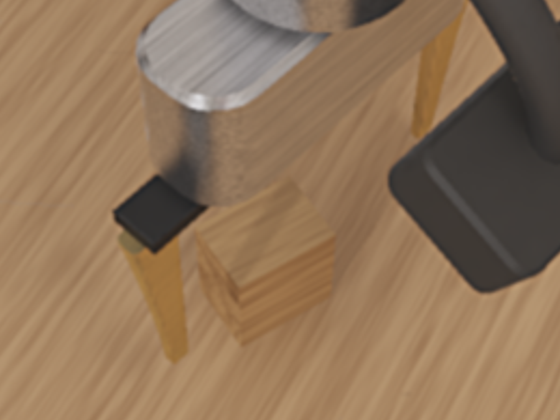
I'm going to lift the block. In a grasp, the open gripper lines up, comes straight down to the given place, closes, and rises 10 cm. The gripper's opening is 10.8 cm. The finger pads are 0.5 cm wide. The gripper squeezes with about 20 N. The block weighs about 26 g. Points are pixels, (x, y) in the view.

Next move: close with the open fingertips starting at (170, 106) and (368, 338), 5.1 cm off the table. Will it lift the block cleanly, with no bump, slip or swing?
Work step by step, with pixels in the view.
Way in: clear.
Between the pads: nothing. They close 0.9 cm short of it.
Answer: No.
